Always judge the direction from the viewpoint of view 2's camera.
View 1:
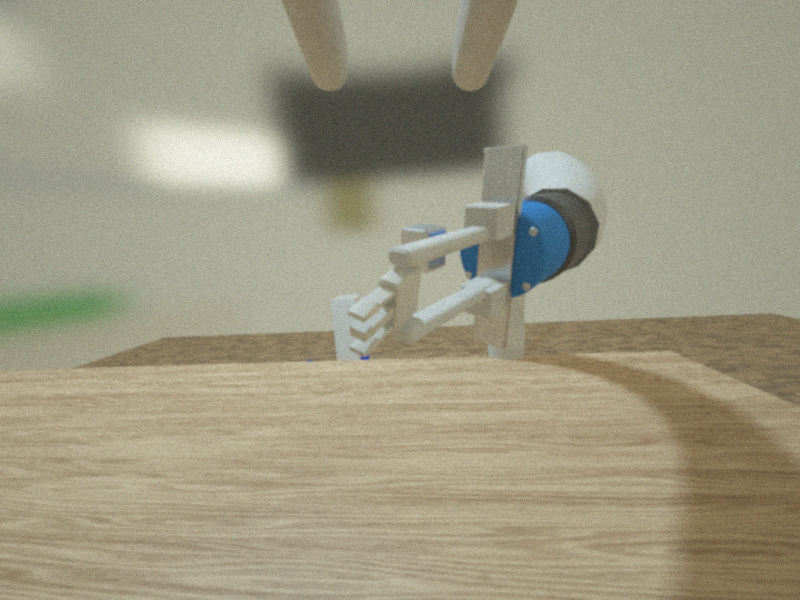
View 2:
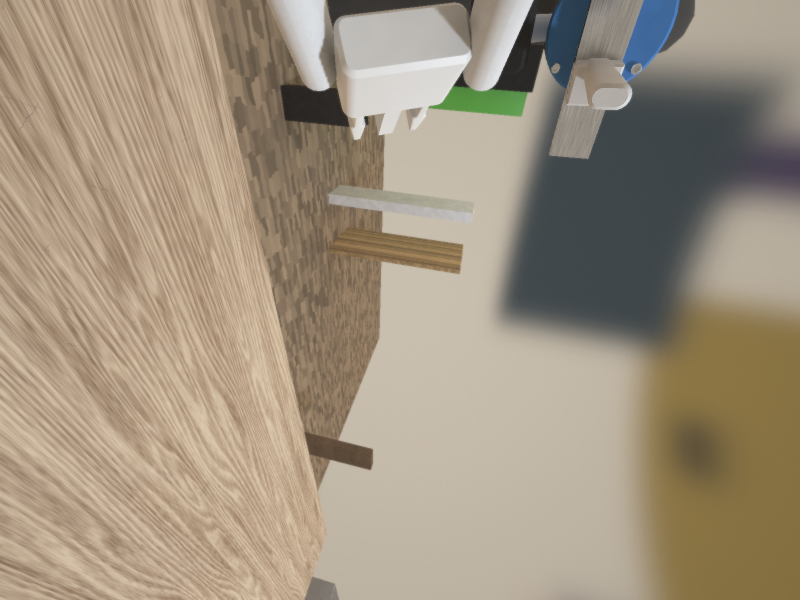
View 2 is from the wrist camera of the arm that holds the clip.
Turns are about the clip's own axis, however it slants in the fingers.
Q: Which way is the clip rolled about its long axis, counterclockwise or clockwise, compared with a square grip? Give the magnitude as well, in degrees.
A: 12° counterclockwise
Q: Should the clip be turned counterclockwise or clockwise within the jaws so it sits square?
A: Clockwise
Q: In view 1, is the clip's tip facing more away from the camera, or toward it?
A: Toward
